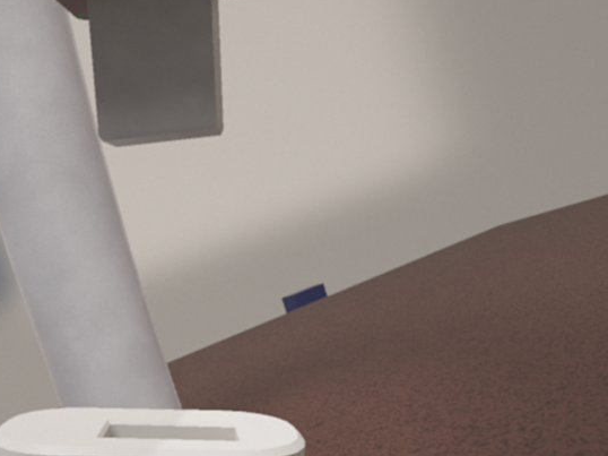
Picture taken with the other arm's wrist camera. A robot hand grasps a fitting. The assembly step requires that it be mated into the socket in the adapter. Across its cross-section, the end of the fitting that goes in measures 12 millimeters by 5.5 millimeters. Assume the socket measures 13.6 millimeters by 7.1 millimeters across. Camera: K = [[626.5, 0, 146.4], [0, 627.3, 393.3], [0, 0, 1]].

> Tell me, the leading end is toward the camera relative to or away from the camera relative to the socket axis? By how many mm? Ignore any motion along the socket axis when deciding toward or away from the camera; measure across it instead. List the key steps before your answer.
Leading end at [162, 138], socket at [171, 429]
Gap along the axis ≈ 29.5 mm
Pushed straight in, it lands at [159, 419]
Its miss has a component of 10.6 px away from the camera
Scale that way ≈ 2.12 px/mm
Offset = 10.6 / 2.12 = 5.0 mm
=> away, 5.0 mm
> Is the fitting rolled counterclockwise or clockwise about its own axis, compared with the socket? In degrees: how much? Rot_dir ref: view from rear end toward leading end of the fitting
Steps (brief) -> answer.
Across its leading end, its midline runs from [109, 144] to [217, 132]
Matched to the socket, that would run from [107, 143] to [218, 133]
So it's rolled about 10° clockwise
=> clockwise, 10 deg
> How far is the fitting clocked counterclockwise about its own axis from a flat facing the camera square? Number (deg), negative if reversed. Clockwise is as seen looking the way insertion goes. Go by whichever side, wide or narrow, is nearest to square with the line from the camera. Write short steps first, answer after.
Across its leading end, its midline runs from [109, 144] to [217, 132]
Square to the camera, that would run from [107, 142] to [217, 133]
So it's rolled about 12° clockwise
=> -12
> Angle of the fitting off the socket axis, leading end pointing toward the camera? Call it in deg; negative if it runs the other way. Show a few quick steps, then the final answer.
Leading end at [162, 138]
10 mm back along its center line: [155, 30]
If it were straight, that would be at [163, 32]
The difference has a component of 2.6 px toward the camera
At about 3.92 px/mm, that's 2.6 / 3.92 = 0.7 mm
Its rear end leans asin(0.7 / 10) = 4° that way, so its leading end points away from the camera
=> -4
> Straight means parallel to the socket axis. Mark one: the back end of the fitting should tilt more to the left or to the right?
right
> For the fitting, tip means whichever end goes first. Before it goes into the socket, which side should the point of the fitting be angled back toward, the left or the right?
It should be angled back toward the left.
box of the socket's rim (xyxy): [100, 420, 240, 440]
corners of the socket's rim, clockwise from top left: [110, 420], [235, 423], [240, 440], [100, 436]
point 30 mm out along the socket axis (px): [175, 121]
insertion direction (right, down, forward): [-0.01, 0.98, 0.18]
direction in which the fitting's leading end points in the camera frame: [0.07, 0.97, 0.24]
